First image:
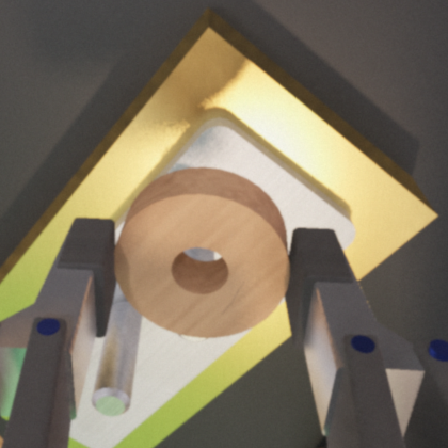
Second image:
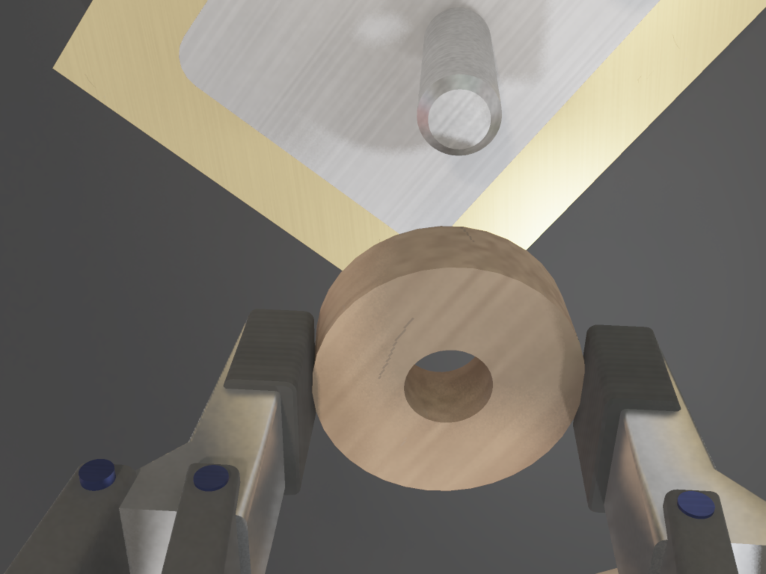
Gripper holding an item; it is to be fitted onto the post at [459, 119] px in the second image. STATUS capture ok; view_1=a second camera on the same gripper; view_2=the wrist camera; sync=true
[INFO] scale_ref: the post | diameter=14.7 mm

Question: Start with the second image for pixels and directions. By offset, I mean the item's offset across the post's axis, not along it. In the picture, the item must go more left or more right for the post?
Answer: More right
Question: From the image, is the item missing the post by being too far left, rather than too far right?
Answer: Yes
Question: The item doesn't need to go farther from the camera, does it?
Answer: No, it doesn't.
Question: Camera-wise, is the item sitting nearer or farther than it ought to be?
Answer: farther
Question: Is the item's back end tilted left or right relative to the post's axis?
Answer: Right
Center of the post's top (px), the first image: (194, 329)
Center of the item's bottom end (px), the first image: (204, 239)
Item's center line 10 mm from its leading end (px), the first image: (201, 259)
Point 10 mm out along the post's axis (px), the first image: (194, 350)
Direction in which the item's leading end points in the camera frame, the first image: [0.14, -0.49, 0.86]
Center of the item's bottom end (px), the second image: (441, 338)
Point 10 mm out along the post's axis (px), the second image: (459, 140)
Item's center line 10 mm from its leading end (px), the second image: (446, 368)
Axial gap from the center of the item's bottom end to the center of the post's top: 6.8 mm
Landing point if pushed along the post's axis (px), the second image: (442, 319)
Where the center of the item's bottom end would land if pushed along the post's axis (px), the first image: (204, 226)
